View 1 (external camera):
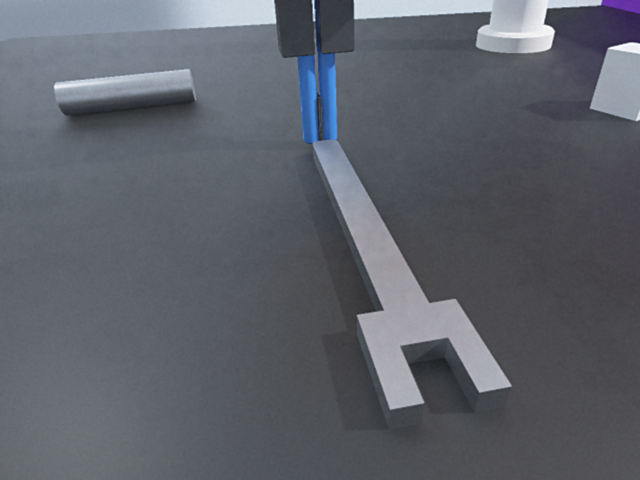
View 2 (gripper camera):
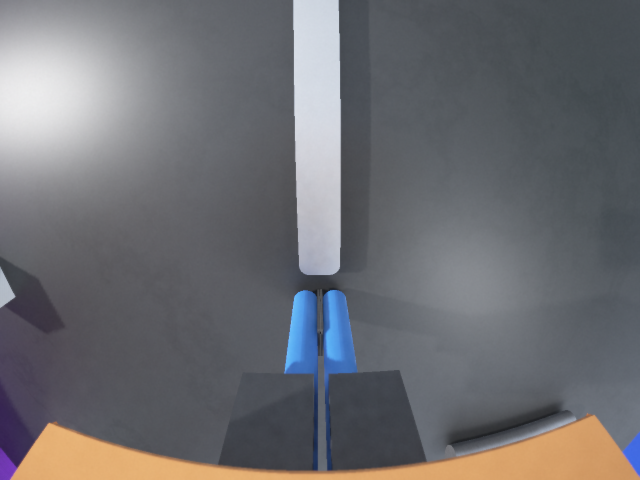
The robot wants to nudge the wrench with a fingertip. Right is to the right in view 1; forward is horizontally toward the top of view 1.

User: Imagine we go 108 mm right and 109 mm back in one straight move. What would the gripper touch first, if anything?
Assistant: The wrench
